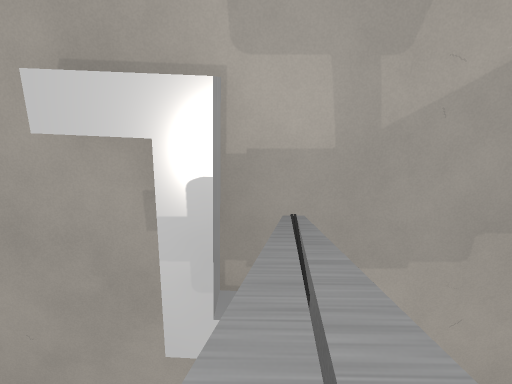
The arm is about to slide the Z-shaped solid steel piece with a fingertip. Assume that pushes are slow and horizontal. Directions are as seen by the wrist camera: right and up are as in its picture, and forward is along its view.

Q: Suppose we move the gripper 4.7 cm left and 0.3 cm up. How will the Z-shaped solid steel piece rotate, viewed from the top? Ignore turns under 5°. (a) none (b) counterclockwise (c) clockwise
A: a
